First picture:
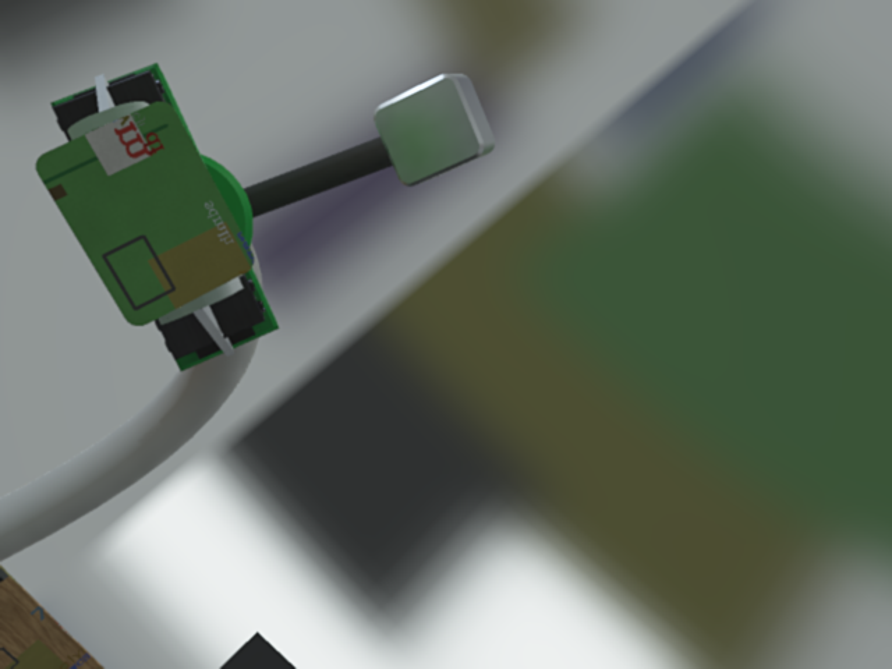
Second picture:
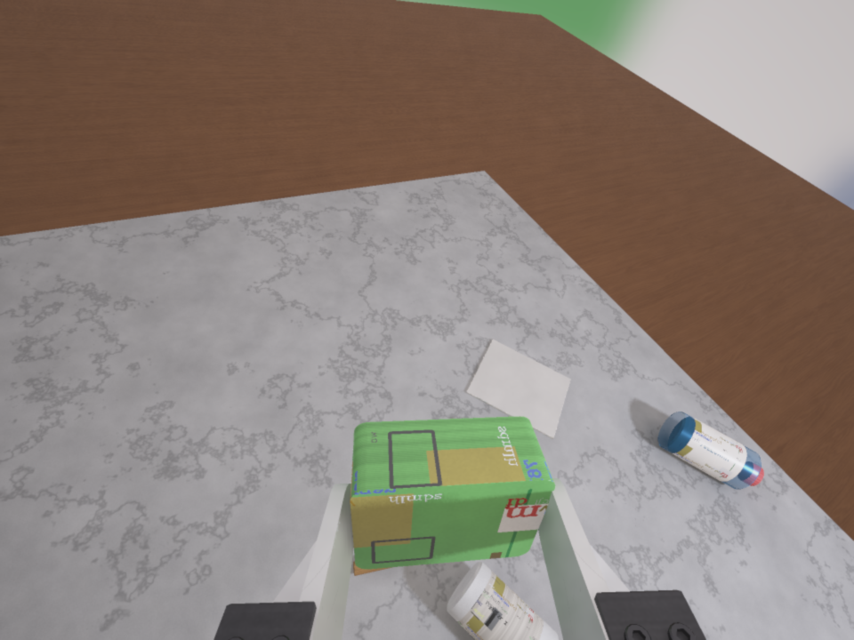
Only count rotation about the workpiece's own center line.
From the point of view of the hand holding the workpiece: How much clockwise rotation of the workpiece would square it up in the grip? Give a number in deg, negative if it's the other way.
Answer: -4.4
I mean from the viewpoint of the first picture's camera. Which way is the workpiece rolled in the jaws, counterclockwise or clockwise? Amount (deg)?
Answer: Counterclockwise, 4.4 degrees
